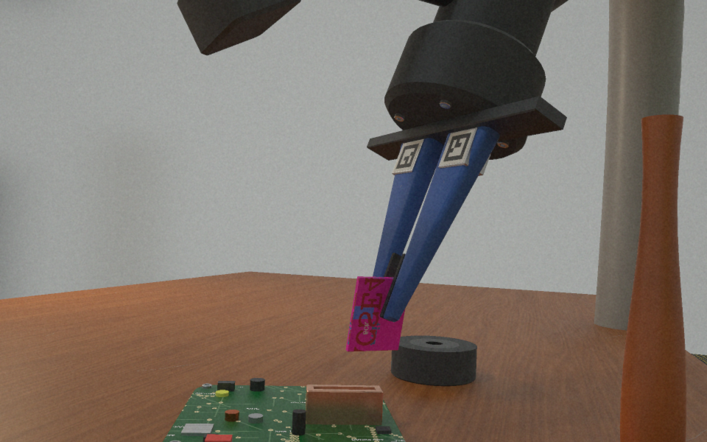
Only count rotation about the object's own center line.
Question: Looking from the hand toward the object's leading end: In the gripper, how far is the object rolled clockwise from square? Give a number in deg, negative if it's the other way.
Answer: 3
